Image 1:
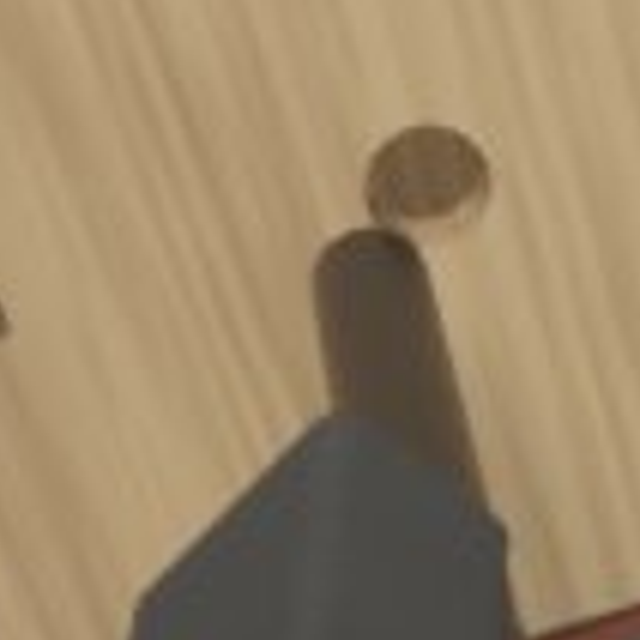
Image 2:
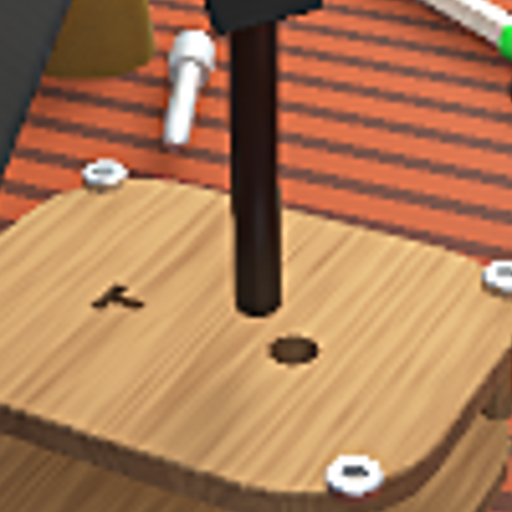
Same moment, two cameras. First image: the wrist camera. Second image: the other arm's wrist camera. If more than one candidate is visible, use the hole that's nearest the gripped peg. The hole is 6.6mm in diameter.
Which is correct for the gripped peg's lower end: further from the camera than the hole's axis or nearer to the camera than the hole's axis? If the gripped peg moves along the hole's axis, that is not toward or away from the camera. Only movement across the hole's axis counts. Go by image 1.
Further
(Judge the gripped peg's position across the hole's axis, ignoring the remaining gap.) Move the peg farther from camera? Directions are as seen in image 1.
No
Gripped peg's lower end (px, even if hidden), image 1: [369, 281]
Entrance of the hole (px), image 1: [428, 187]
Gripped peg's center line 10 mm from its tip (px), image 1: [386, 356]
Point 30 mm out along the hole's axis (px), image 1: [487, 412]
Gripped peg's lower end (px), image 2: [258, 306]
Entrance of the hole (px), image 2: [293, 350]
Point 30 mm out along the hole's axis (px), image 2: [291, 138]
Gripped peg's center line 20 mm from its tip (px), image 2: [255, 165]
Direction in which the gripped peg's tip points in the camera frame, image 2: [-0.04, 0.85, 0.53]
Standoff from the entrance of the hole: 6 mm
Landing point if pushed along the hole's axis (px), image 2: [259, 348]
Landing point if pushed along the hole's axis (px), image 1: [361, 238]
